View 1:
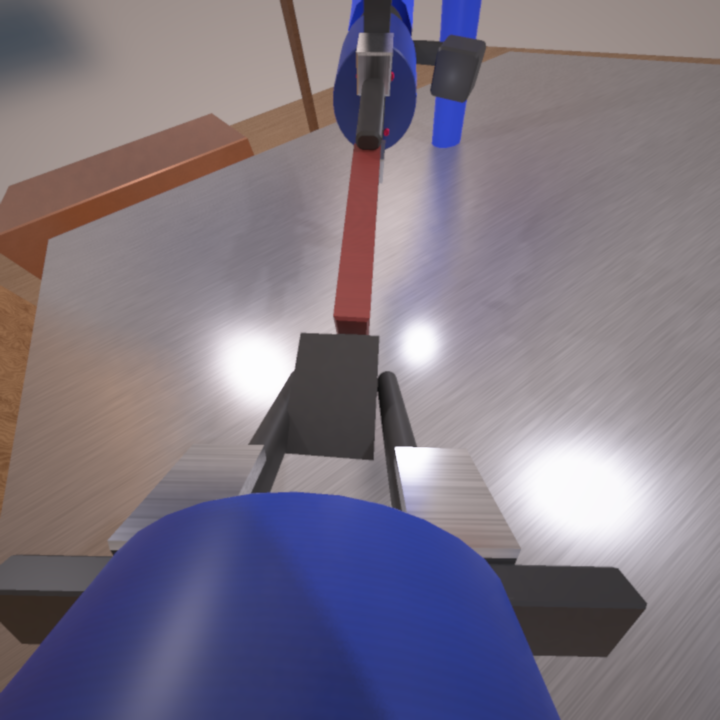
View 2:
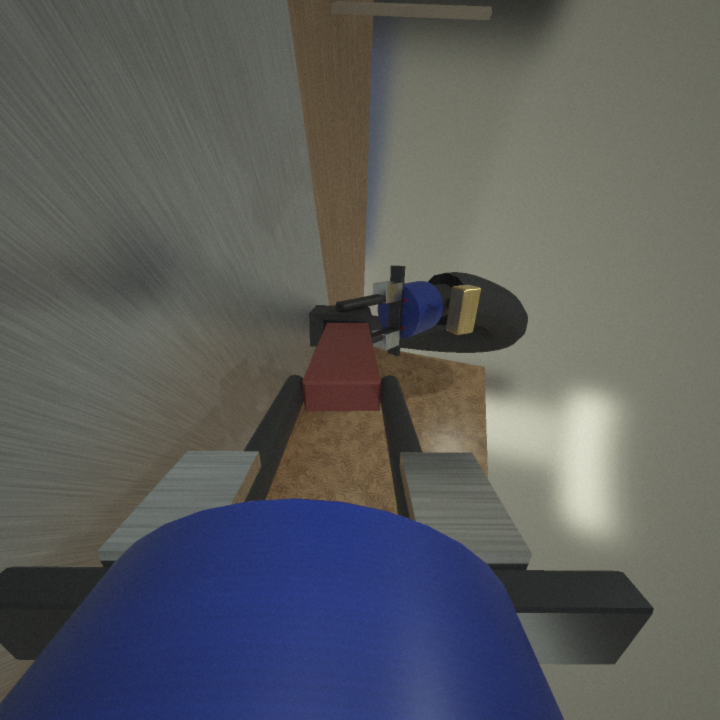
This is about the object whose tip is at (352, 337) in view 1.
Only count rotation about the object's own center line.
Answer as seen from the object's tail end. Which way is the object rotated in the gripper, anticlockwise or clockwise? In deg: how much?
0°

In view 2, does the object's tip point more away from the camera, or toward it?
away
